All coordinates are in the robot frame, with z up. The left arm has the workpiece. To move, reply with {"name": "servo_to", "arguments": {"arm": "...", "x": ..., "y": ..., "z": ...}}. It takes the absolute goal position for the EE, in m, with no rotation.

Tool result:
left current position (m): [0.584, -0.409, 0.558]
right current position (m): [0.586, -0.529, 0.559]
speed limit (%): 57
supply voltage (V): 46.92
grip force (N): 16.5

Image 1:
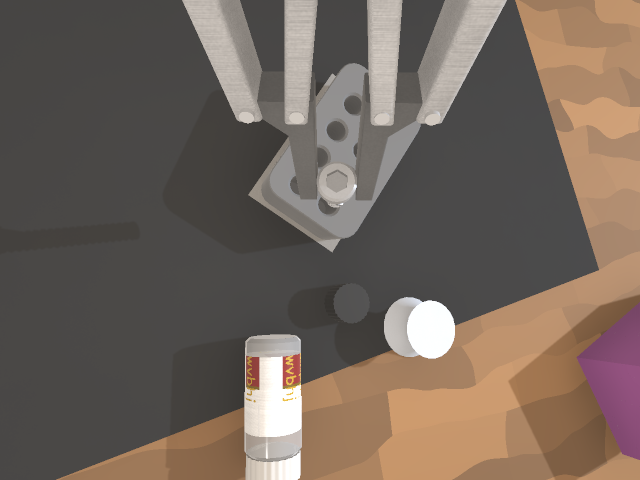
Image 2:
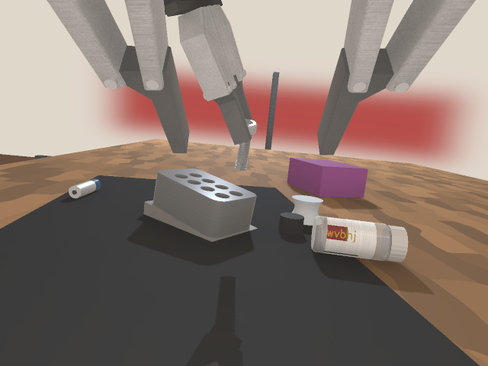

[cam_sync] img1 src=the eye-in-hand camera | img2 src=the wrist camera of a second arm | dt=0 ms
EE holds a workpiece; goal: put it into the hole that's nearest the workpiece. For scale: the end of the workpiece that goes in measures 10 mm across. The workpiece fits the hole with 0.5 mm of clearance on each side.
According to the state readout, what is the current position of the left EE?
[0.584, -0.409, 0.558]
